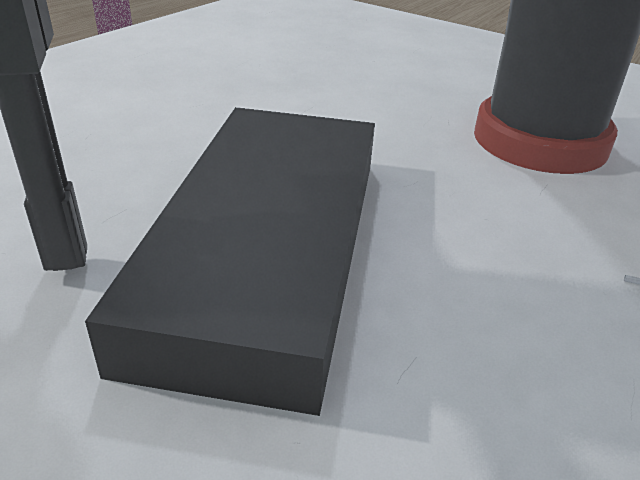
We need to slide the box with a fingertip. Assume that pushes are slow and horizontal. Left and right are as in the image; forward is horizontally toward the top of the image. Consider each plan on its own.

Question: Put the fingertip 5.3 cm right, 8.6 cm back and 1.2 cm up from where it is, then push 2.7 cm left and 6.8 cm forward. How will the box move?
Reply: It slides, and turns clockwise by about 25° (seen from above).

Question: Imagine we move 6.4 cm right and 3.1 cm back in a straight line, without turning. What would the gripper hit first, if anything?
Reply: The box

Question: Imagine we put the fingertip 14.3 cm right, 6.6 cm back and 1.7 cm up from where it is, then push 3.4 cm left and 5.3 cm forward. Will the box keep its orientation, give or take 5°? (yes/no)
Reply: no
